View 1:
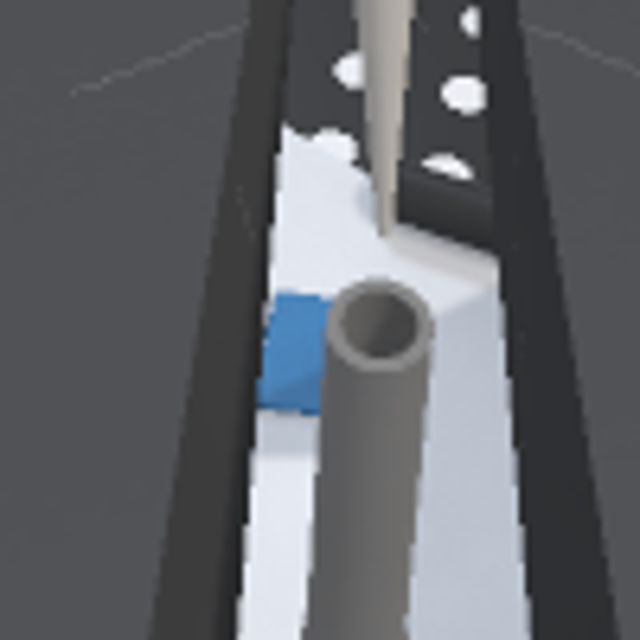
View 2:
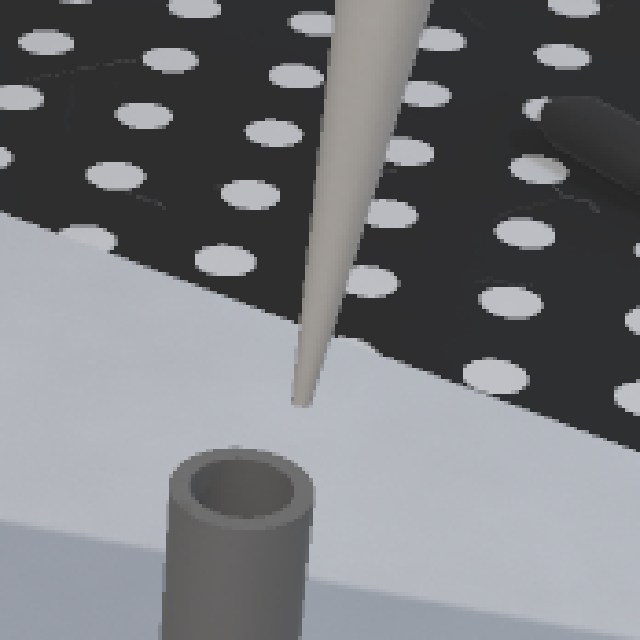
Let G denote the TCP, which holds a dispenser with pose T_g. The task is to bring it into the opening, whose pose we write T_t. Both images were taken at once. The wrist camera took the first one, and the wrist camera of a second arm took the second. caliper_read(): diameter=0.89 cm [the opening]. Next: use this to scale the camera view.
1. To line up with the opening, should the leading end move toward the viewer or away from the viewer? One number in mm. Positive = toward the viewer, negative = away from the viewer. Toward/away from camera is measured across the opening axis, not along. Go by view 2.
0.5
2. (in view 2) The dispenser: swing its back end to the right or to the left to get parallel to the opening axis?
left
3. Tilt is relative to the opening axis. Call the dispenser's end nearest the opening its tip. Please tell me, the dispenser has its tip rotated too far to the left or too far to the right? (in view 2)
Too far to the left.
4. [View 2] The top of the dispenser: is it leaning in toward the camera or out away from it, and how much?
Out away from the camera, 4 degrees
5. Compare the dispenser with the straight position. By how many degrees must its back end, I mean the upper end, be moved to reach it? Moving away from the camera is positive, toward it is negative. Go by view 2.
-4°
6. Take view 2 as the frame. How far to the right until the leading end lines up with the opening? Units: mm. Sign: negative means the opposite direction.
-4.3
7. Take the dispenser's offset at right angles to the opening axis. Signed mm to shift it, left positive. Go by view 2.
4.3 mm
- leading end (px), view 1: [384, 233]
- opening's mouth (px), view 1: [379, 324]
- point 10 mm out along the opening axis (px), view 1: [385, 255]
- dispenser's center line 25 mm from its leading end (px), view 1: [384, 38]
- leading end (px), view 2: [301, 402]
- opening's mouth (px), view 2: [242, 487]
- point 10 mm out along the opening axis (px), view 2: [250, 387]
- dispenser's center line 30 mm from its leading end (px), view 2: [370, 64]
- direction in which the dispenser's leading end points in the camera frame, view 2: [-0.15, 0.82, 0.55]
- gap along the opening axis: 8.7 mm
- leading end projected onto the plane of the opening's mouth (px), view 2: [293, 488]
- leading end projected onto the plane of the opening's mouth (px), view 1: [379, 292]
